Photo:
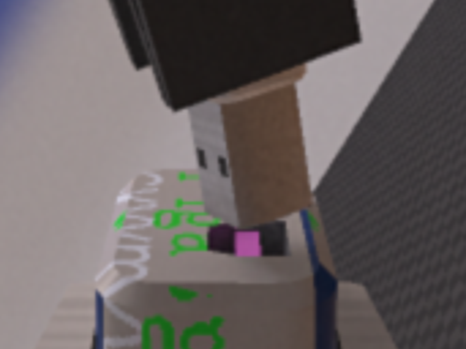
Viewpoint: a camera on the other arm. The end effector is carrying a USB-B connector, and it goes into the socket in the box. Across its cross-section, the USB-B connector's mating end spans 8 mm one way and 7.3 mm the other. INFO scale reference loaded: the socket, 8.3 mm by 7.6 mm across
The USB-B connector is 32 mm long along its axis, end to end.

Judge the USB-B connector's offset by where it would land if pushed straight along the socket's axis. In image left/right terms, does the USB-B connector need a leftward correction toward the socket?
Yes
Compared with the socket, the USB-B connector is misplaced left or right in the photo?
Right
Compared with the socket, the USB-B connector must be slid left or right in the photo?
Left
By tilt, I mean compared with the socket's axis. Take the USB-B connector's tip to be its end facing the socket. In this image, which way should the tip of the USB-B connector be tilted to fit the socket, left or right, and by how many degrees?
Left, 8.8 degrees
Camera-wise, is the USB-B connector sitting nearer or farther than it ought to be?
nearer
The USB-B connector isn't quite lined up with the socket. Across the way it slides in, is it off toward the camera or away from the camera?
toward
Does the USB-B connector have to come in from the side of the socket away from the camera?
No
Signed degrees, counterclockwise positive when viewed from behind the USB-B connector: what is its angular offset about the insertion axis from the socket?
+33.3
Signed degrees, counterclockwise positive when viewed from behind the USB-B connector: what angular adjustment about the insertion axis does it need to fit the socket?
-33.3
